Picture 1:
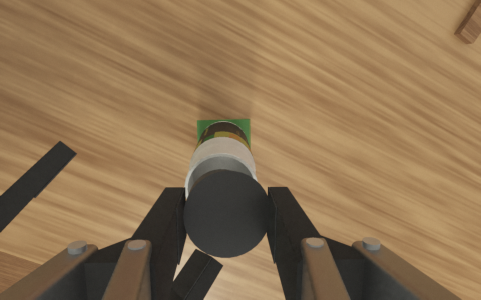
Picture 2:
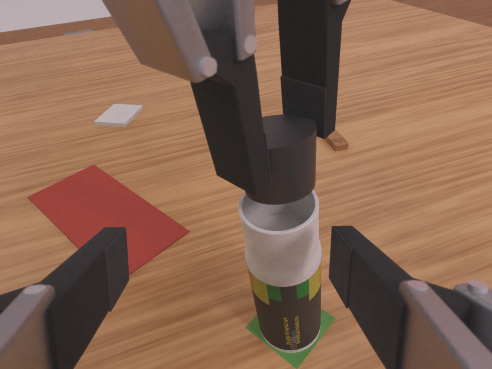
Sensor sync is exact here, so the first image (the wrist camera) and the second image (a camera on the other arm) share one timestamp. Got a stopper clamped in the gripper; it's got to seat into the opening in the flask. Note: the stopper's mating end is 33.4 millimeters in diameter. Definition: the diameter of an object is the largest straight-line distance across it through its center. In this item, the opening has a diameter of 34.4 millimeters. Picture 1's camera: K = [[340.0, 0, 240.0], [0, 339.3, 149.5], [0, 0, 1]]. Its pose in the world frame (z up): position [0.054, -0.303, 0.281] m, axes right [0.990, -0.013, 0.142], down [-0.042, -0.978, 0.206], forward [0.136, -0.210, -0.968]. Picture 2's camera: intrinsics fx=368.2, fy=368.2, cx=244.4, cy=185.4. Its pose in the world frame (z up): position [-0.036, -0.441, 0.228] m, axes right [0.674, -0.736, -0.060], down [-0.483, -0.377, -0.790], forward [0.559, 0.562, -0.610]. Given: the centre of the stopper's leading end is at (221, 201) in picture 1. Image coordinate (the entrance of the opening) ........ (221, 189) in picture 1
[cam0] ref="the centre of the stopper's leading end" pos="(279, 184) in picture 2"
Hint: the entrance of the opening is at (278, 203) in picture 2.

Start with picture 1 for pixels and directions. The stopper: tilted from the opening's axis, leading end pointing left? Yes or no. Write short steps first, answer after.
Leading end at (221, 201)
20 mm back along its center line: (226, 211)
If it were straight, that would be at (220, 219)
The difference has a component of 5.6 px right
At about 2.4 px/mm, that's 5.6 / 2.4 = 2.3 mm
Its rear end leans asin(2.3 / 20) = 7° that way, so its leading end points left
Answer: yes

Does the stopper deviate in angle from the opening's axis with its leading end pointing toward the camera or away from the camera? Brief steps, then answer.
Leading end at (221, 201)
20 mm back along its center line: (226, 211)
If it were straight, that would be at (220, 219)
The difference has a component of 7.4 px toward the camera
At about 2.24 px/mm, that's 7.4 / 2.24 = 3.3 mm
Its rear end leans asin(3.3 / 20) = 9° that way, so its leading end points away from the camera
Answer: away

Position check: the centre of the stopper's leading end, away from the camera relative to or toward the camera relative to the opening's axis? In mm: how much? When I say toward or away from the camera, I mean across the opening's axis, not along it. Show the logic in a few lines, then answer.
Picture 1: leading end at (221, 201), opening at (221, 189)
Picture 2: leading end at (279, 184), opening at (278, 203)
Let g be the gap along the axis, d the offset away from picture 1's camera, and s the offset to the right in picture 1
s ≈ 0.1 mm
In picture 1 it looks 6.0 mm out along the axis: 0.32 g + 0.95 d = 6.0
In picture 2 it looks 7.9 mm out along the axis: 0.71 g - 0.51 d + 0.49 s = 7.9
Solving: g = 12.6 mm, d = 2.1 mm
Answer: away, 2.1 mm

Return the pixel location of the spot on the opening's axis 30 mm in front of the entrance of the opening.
(220, 212)

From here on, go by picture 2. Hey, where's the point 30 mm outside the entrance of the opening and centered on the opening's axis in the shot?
(272, 151)

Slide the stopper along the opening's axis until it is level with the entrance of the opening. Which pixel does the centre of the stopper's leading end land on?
(281, 204)

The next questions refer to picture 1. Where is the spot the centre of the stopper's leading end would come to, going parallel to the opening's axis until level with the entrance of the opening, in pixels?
(221, 193)
